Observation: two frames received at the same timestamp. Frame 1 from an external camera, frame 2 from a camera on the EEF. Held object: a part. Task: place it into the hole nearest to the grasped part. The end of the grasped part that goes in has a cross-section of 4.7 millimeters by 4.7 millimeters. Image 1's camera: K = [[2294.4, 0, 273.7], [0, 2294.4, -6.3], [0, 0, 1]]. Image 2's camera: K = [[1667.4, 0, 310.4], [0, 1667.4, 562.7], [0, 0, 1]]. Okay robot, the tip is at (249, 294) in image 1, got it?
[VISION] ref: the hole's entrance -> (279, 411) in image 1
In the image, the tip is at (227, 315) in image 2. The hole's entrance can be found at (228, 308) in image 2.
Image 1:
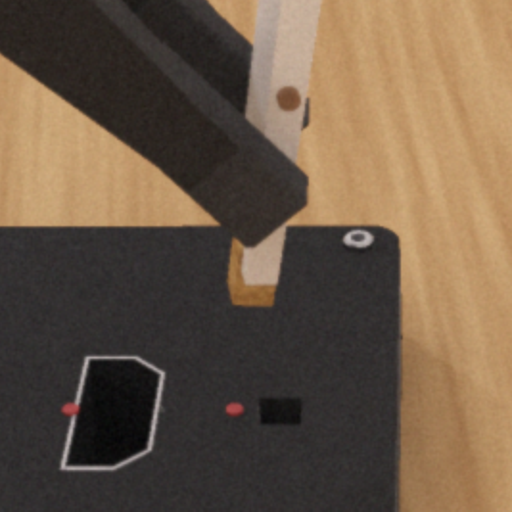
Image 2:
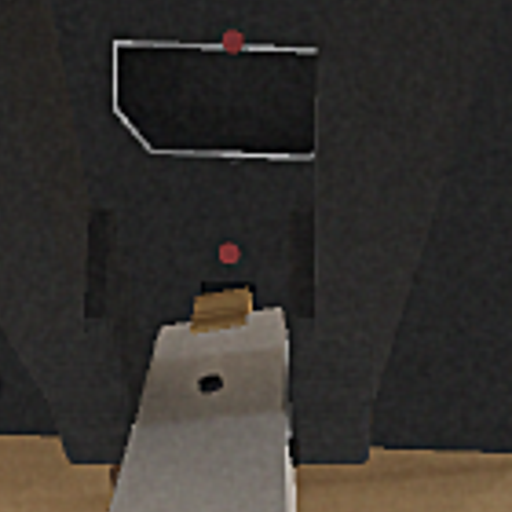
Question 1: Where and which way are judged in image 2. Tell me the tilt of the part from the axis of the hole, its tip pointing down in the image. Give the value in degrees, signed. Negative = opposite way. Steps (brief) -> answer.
Tip at (227, 315)
30 mm back along its center line: (209, 469)
If it were straight, that would be at (204, 408)
The difference has a component of 62.8 px down in the image
At about 13.28 px/mm, that's 62.8 / 13.28 = 4.7 mm
Its back end leans asin(4.7 / 30) = 9° that way, so its tip points up in the image
So: -9

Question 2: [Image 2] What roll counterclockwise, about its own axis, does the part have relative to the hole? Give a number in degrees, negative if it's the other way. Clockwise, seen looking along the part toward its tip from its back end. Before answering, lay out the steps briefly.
Across its tip, its midline runs from (201, 320) to (253, 311)
Matched to the hole, that would run from (201, 314) to (254, 316)
So it's rolled about 12° counterclockwise
So: 12

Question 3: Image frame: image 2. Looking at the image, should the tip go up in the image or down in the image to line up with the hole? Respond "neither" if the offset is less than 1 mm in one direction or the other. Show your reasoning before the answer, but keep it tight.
Tip at (227, 315), hole at (228, 308)
Gap along the axis ≈ 16.0 mm
Pushed straight in, it lands at (236, 279)
Its miss has a component of 28.6 px up in the image
Scale that way ≈ 10.14 px/mm
Offset = 28.6 / 10.14 = 2.8 mm
So: down

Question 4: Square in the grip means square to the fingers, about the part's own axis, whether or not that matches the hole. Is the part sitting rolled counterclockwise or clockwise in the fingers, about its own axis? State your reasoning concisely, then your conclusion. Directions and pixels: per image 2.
Across its tip, its midline runs from (201, 320) to (253, 311)
Square in the fingers, that would run from (201, 315) to (254, 315)
So it's rolled about 10° counterclockwise
So: counterclockwise
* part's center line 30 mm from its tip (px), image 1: (279, 67)
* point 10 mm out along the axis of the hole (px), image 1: (276, 341)
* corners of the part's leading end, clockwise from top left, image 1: (227, 283), (266, 283), (272, 306), (232, 305)
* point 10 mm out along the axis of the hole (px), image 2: (222, 331)
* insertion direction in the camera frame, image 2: [0.01, -0.36, 0.93]
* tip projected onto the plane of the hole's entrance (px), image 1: (256, 407)

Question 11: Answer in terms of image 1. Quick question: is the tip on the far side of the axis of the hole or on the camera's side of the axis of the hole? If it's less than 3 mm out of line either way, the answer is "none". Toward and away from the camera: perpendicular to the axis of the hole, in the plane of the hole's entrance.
none

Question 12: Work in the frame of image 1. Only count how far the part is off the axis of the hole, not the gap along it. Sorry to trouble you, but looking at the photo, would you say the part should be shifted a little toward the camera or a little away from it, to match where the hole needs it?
toward
